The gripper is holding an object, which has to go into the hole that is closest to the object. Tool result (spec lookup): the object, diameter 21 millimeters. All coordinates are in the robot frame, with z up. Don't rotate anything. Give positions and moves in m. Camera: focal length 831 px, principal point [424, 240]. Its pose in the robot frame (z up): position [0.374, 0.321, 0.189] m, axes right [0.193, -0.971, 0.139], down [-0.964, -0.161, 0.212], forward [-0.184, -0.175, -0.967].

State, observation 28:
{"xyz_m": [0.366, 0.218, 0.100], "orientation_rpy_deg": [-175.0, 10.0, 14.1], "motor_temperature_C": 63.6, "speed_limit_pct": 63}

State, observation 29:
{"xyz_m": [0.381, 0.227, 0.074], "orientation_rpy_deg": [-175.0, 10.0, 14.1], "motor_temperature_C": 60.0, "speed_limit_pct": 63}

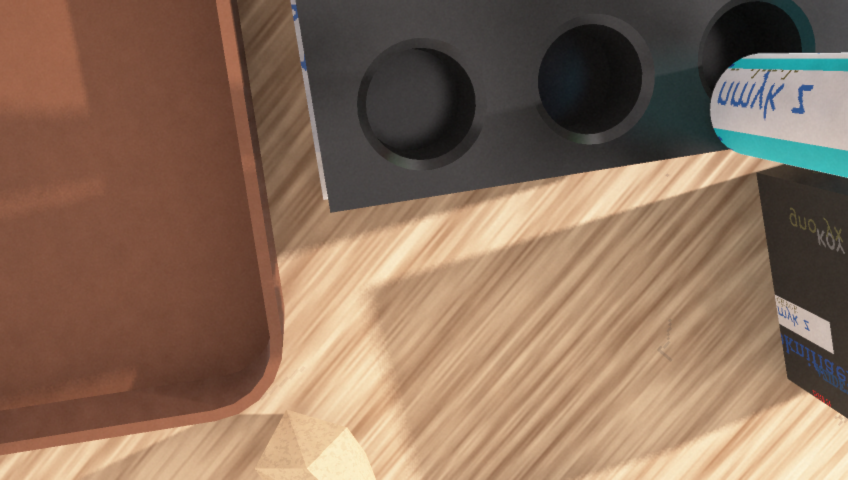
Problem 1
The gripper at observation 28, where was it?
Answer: [0.366, 0.218, 0.100]
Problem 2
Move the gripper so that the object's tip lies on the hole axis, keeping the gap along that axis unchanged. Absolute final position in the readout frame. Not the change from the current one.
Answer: [0.391, 0.230, 0.074]
